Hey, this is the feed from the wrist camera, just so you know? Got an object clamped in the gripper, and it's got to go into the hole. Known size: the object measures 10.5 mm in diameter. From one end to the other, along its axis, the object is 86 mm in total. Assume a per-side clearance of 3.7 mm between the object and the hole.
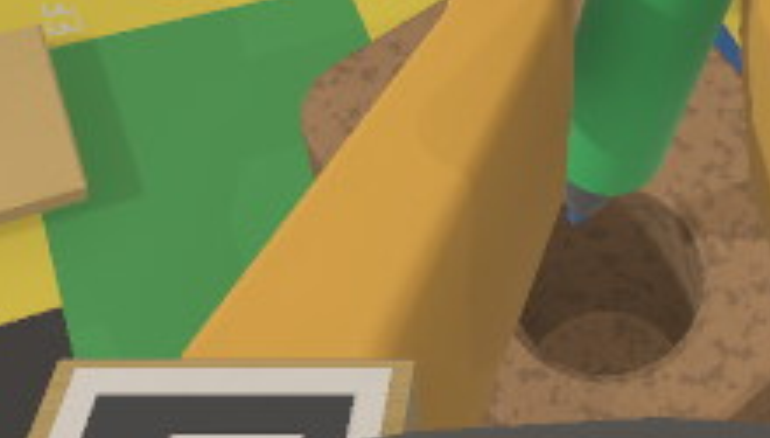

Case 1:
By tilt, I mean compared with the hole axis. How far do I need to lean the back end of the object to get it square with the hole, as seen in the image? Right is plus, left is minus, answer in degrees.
-10°
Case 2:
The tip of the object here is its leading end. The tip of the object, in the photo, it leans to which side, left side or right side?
left
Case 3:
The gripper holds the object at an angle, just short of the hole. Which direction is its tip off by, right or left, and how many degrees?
Left, 10 degrees
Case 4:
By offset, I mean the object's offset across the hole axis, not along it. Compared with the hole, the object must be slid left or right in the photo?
Right
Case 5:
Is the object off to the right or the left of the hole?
It's off to the left.
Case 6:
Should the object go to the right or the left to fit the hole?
It should go to the right.
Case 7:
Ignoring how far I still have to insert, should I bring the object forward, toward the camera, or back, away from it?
I should bring it forward.
